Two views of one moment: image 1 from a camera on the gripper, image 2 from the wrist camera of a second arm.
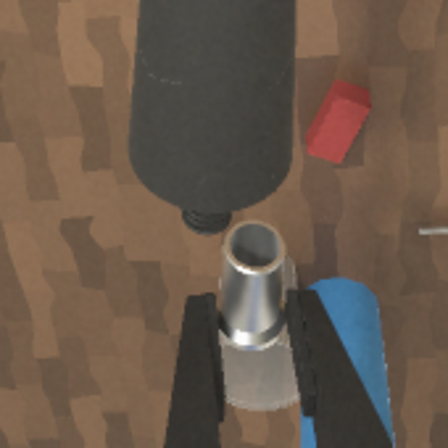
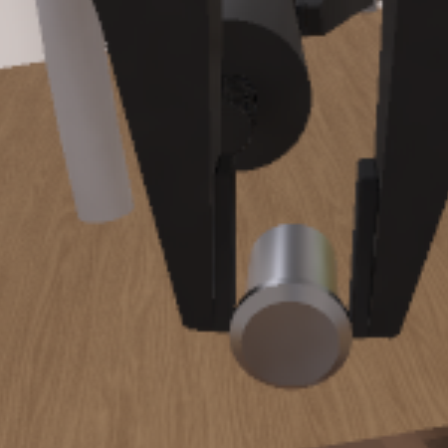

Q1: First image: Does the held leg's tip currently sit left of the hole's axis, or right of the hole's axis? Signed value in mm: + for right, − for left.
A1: -10.1
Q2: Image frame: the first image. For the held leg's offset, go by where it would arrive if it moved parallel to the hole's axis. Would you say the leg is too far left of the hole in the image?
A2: Yes
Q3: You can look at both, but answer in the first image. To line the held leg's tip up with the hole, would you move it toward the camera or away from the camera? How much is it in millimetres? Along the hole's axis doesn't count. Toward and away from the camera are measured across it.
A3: away, 14.5 mm
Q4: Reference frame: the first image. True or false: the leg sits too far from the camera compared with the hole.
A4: False
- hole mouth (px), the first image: (254, 245)
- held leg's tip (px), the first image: (206, 214)
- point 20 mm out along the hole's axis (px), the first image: (260, 176)
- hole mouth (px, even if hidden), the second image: (292, 262)
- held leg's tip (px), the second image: (225, 129)
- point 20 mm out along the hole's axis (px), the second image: (294, 209)
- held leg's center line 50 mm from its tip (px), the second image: (242, 53)
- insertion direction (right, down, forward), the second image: [-0.04, 0.41, -0.91]
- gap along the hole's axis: 24.6 mm
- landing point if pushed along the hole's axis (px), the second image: (212, 184)
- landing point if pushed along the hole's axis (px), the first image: (202, 302)
